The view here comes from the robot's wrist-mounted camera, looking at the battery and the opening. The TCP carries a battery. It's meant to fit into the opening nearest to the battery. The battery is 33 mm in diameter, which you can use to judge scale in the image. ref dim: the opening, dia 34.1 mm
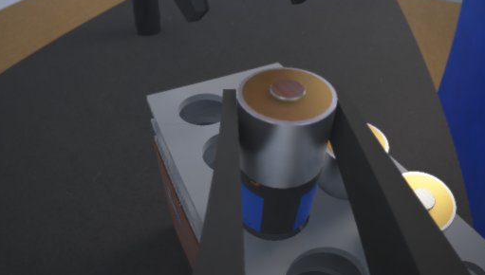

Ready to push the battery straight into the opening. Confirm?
Yes. It's lined up and straight, so push it straight in.

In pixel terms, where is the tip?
(273, 203)

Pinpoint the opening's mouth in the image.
(273, 209)

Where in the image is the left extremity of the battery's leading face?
(237, 199)

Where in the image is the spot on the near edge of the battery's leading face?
(268, 234)

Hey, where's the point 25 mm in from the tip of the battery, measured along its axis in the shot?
(278, 167)

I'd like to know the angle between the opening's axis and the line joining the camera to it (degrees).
35

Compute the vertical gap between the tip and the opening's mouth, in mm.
4.6

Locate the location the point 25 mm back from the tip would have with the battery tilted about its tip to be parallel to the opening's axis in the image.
(278, 167)
